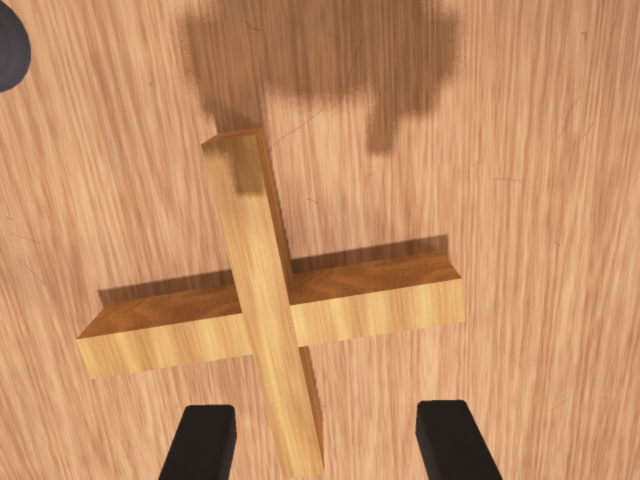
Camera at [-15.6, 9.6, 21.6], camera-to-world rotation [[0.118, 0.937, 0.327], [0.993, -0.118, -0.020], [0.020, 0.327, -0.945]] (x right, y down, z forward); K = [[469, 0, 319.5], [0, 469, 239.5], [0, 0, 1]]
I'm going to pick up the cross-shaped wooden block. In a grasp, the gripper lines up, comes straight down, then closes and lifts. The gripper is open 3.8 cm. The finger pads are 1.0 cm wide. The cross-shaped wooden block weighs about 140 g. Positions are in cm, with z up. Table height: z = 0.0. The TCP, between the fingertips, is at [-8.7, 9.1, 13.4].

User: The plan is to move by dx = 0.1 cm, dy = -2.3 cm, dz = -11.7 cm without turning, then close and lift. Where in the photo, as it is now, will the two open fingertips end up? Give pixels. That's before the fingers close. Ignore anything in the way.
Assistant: [225, 247] and [309, 246]

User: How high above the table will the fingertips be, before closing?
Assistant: 1.6 cm

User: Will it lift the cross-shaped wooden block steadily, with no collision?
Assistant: Yes

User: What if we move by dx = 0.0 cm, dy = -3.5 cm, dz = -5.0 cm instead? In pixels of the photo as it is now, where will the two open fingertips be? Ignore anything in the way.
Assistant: [151, 320] and [271, 318]

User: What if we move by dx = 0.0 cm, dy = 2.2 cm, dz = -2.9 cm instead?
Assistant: [335, 335] and [474, 333]
